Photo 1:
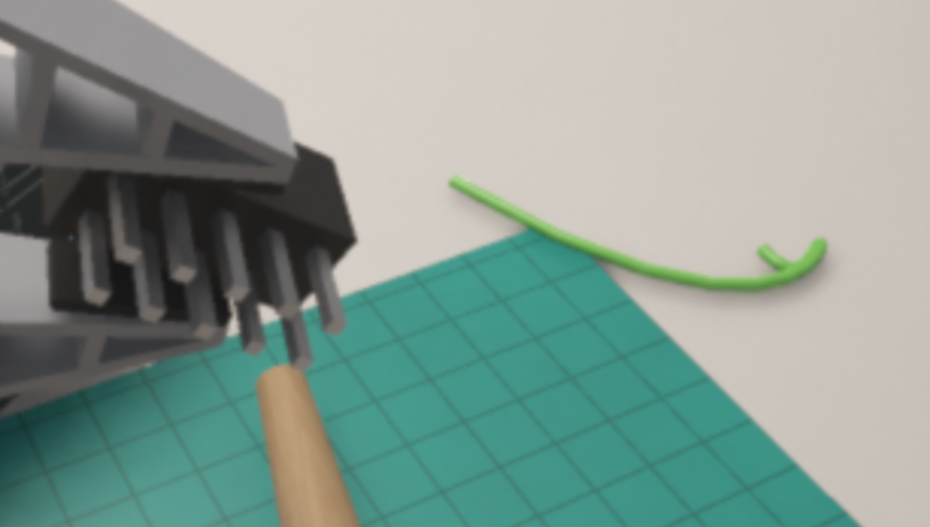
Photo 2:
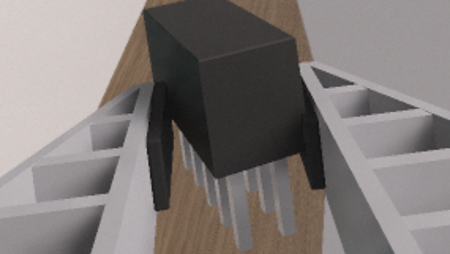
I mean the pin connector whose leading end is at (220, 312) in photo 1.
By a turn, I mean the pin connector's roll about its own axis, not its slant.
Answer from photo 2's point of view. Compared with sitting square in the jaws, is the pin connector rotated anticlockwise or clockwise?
Anticlockwise
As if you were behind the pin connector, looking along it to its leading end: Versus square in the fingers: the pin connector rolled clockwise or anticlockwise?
Anticlockwise
